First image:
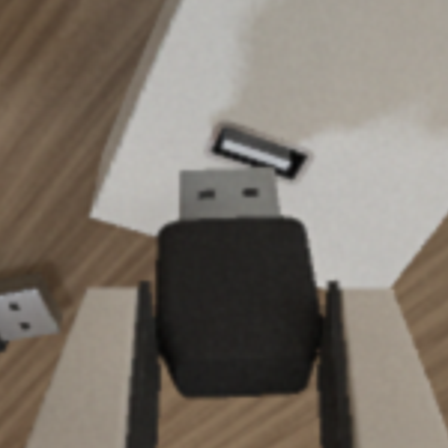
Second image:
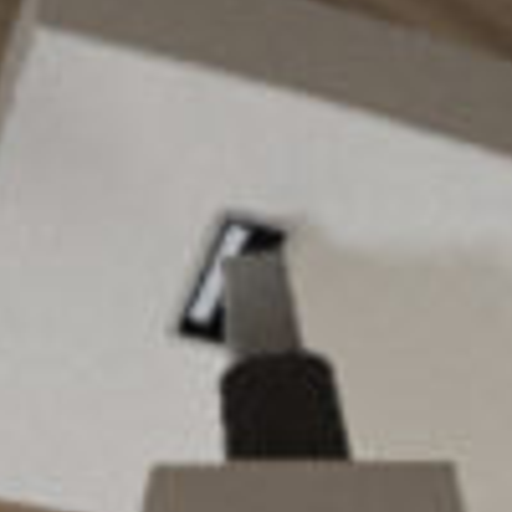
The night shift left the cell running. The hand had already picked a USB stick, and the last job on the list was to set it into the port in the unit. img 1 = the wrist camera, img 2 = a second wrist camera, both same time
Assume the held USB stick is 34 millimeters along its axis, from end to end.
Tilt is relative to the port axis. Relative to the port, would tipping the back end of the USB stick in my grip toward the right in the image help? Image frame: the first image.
No
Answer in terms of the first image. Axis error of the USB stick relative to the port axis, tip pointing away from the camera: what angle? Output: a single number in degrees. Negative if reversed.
+4
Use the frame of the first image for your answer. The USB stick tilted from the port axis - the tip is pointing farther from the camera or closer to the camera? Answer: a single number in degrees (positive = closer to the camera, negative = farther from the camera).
-4
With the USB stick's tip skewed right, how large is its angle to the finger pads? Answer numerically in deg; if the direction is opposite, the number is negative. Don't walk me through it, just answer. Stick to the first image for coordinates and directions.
-3
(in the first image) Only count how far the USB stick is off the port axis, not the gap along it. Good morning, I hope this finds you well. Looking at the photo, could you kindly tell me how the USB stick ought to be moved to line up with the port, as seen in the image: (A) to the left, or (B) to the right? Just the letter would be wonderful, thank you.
B
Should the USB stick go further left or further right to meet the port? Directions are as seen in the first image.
right
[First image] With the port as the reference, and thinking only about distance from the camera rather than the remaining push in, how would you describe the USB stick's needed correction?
Further from the camera
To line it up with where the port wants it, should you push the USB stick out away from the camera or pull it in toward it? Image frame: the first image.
Push out
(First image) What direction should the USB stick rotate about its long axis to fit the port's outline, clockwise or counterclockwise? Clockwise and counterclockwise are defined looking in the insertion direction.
Clockwise
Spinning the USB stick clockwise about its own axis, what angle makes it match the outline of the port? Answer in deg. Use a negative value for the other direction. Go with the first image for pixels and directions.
+23
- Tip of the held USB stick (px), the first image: [226, 182]
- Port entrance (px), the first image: [259, 153]
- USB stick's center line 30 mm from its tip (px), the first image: [240, 350]
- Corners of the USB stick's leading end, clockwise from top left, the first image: [178, 169], [274, 166], [273, 194], [180, 198]
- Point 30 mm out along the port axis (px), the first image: [260, 316]
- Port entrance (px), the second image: [229, 284]
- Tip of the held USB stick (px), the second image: [255, 311]
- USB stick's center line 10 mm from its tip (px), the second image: [273, 414]
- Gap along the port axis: 8 mm
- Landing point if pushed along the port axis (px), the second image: [249, 240]
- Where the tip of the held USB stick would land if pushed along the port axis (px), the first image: [228, 143]
